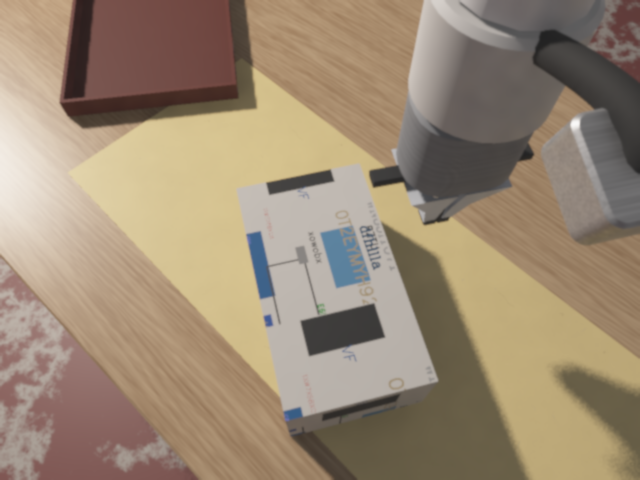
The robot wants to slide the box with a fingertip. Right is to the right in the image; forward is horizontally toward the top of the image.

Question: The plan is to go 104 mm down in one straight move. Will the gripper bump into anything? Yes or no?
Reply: Yes
